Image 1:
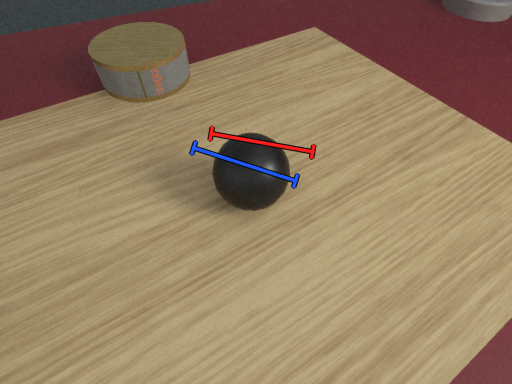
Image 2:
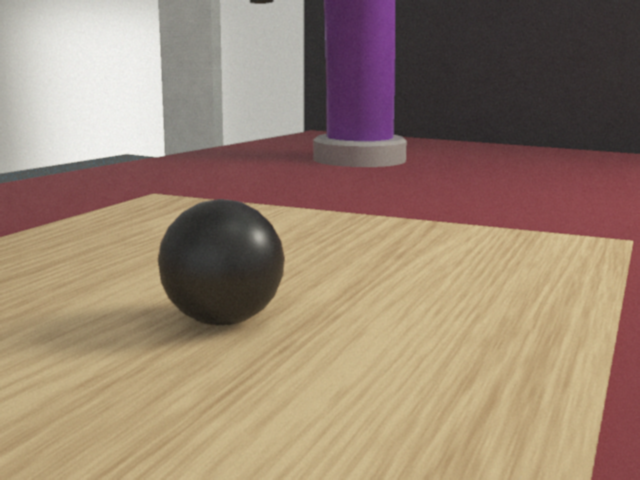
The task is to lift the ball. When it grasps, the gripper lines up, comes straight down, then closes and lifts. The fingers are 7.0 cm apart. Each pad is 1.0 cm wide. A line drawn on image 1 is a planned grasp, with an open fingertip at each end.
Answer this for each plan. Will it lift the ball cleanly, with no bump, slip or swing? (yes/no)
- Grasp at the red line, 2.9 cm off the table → no
